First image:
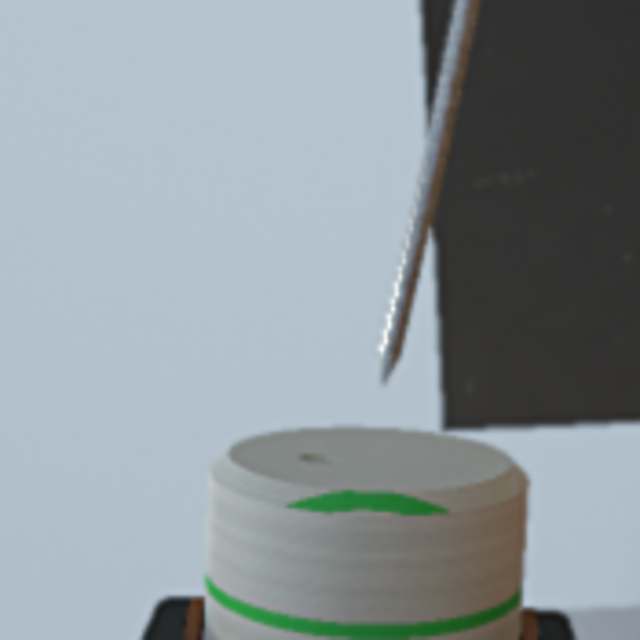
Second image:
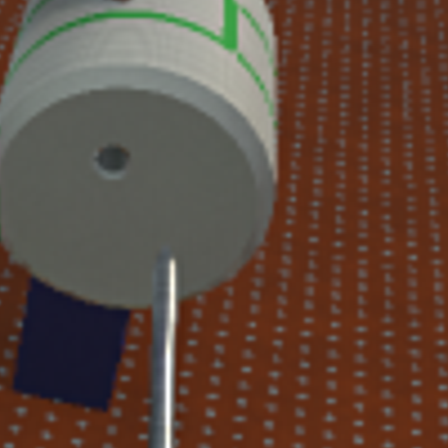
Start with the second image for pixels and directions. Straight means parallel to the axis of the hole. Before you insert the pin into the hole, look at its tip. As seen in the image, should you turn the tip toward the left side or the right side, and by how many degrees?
The right side, 4 degrees
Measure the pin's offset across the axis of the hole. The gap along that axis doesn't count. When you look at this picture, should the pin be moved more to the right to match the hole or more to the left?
left
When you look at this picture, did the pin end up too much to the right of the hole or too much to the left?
right
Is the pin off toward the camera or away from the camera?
away from the camera
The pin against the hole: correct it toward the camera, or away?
toward the camera
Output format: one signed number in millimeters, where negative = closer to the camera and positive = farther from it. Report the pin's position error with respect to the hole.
5
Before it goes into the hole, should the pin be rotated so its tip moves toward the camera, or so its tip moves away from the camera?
It should be rotated so its tip moves away from the camera.
